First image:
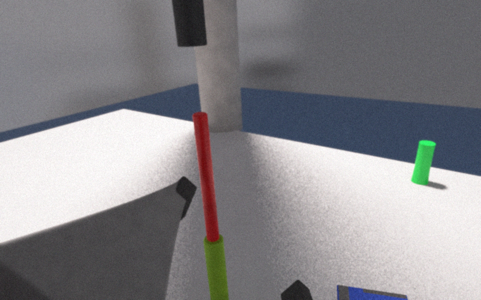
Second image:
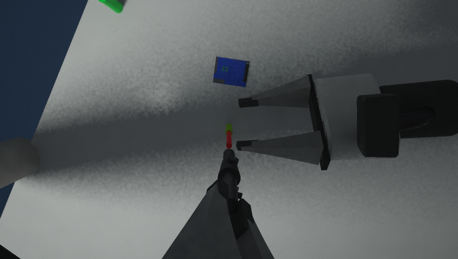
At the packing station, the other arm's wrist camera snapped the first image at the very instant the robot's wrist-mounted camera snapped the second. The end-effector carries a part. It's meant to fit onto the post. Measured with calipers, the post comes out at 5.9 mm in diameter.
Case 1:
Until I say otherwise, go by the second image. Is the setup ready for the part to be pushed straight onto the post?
Yes. It's lined up and straight, so push it straight on.
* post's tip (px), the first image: (199, 113)
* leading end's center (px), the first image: (192, 45)
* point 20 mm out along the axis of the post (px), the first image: (194, 60)
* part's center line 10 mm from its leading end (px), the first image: (189, 15)
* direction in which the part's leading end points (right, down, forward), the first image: [0.05, 0.92, 0.39]
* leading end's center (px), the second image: (229, 154)
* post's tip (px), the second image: (229, 146)
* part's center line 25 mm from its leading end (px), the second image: (229, 164)
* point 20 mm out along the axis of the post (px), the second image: (229, 152)
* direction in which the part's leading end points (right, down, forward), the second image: [0.00, -0.21, 0.98]
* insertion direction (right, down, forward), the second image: [0.00, -0.21, 0.98]
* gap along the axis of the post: 25.1 mm
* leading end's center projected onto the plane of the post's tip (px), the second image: (229, 146)
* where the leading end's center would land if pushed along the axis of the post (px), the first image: (199, 113)
